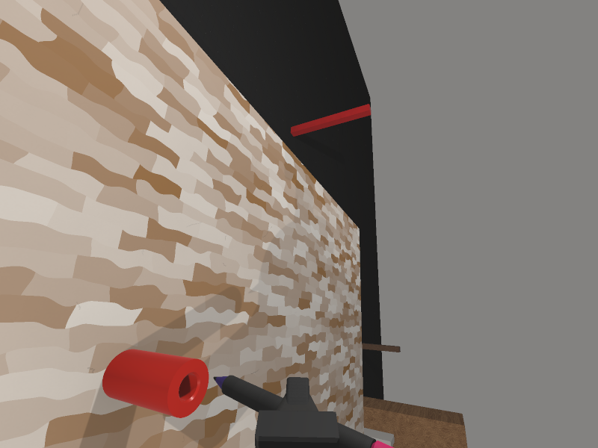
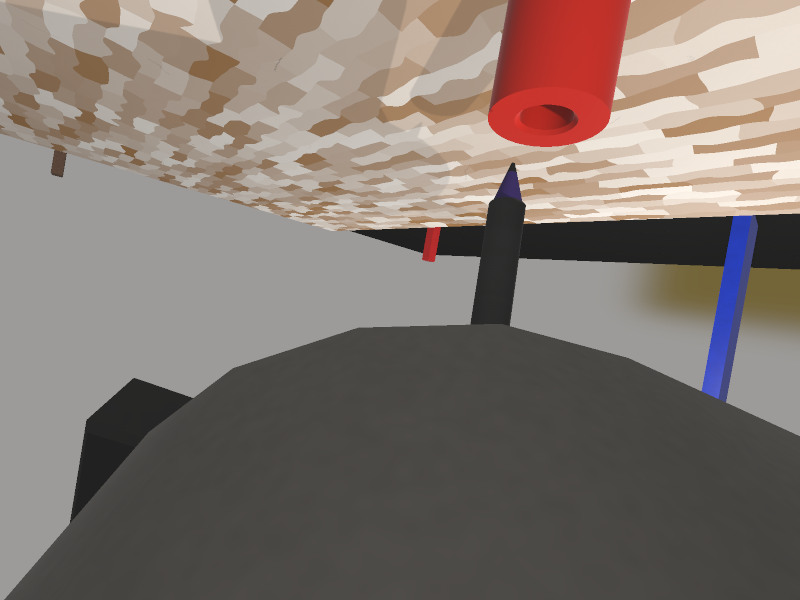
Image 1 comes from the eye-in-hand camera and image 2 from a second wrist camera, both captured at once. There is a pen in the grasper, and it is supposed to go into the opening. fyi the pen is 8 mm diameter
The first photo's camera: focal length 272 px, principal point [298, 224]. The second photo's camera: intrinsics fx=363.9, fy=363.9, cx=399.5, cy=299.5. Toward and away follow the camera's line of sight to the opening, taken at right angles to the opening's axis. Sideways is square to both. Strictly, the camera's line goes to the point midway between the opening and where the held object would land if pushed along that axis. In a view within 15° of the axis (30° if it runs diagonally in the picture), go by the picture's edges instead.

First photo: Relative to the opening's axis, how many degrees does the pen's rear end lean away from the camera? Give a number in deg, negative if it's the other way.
-5
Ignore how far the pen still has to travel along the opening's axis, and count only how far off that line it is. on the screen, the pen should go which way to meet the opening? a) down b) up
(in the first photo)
a
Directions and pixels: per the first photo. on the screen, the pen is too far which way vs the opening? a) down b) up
b
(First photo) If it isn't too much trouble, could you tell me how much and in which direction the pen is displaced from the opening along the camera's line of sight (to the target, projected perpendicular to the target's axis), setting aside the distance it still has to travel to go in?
7.1 mm away from the camera
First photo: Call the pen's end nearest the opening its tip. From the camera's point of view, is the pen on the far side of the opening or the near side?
The far side
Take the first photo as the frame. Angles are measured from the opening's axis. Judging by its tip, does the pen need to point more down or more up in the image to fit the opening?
down
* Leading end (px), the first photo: [214, 377]
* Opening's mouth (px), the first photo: [189, 387]
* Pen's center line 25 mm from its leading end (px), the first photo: [251, 395]
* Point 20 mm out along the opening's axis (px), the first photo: [223, 394]
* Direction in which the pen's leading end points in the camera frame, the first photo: [-0.81, 0.02, 0.58]
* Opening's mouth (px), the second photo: [545, 121]
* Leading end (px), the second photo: [513, 163]
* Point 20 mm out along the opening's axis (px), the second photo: [528, 217]
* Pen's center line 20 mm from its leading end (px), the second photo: [501, 245]
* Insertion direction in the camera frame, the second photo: [0.17, -0.98, -0.01]
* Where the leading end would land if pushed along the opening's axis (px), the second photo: [517, 137]
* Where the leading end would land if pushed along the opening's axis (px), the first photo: [204, 375]
